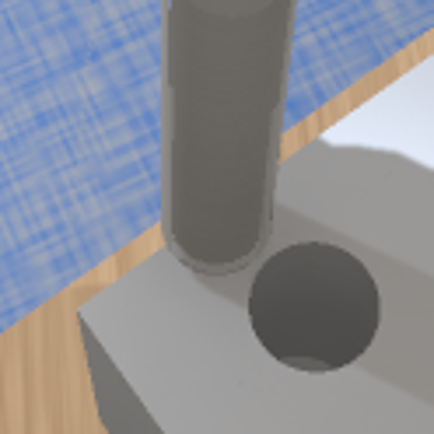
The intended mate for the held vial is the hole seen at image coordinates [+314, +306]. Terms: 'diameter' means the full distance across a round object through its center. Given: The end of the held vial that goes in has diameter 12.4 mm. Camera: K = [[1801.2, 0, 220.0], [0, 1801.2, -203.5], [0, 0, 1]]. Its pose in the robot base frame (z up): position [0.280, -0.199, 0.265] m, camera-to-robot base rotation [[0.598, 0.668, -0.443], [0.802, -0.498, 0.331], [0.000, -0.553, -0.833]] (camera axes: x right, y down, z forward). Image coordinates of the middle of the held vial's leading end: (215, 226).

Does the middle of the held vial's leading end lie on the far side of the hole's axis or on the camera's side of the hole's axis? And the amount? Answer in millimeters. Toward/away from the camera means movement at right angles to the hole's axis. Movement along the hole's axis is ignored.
8 mm to the far side
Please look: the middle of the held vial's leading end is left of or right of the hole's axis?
Left
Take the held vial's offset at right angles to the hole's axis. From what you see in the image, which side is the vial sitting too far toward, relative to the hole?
The left
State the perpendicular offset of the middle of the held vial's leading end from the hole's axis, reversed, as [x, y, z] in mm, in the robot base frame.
[13.4, 3.6, 0.0]
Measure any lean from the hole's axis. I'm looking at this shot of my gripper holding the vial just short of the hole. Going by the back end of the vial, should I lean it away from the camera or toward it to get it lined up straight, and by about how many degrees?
Toward the camera, 4°
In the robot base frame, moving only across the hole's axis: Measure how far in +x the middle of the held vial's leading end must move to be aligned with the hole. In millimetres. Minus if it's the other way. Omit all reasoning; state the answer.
13
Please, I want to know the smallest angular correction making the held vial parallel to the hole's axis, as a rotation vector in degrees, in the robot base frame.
[4, 3, 0]
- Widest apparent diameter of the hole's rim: 133 px
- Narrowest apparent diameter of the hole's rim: 128 px
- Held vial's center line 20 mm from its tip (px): (220, 144)
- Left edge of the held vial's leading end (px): (166, 222)
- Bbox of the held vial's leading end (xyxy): [166, 180, 265, 273]
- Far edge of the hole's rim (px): (317, 242)
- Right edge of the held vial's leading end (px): (265, 230)
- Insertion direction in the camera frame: [0.00, 0.55, 0.83]
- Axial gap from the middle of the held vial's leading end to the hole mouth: 2 mm
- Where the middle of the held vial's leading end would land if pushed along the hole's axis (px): (215, 231)
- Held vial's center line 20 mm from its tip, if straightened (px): (215, 157)
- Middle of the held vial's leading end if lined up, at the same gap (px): (315, 301)
